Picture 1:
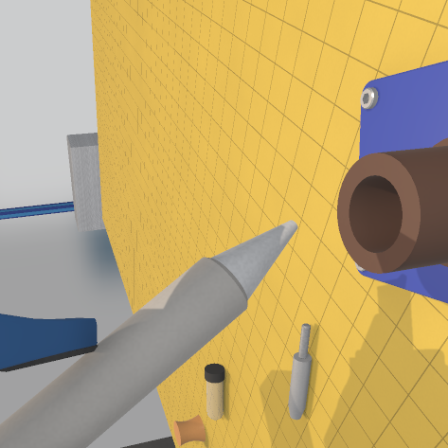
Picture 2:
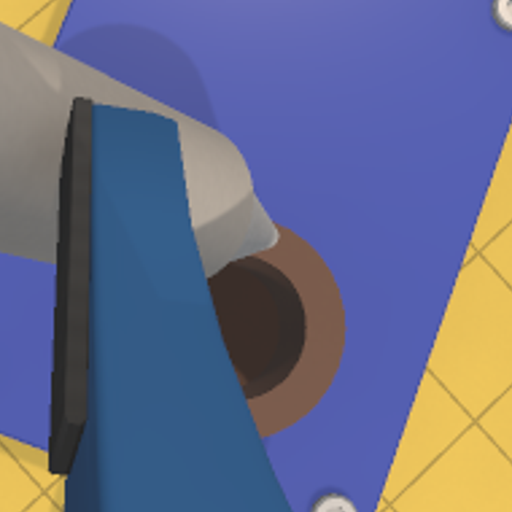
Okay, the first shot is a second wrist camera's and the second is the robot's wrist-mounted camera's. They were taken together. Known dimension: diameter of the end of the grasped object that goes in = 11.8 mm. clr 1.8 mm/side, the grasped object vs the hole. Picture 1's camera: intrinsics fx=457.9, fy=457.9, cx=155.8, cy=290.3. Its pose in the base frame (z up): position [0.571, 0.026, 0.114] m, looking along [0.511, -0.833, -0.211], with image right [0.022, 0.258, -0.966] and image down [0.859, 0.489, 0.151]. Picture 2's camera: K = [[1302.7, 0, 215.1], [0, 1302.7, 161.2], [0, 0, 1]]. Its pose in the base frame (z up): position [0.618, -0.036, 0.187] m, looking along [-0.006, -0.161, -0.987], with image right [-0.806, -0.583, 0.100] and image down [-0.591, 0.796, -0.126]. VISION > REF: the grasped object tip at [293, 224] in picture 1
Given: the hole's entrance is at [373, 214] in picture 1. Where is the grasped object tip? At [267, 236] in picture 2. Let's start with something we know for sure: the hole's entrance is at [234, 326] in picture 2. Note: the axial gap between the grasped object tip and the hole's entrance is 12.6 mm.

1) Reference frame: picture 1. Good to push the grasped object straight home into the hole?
No. Swing the grasped object's tail end 30° up in the image, pivoting on its tip. Shift the grasped object 9 mm towards the camera. Then guide it straight in.
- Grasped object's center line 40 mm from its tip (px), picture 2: [49, 159]
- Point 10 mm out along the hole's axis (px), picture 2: [246, 326]
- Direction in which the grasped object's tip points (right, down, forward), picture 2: [0.41, 0.18, 0.89]
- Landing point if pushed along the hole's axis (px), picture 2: [250, 244]
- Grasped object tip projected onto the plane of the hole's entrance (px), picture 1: [345, 217]
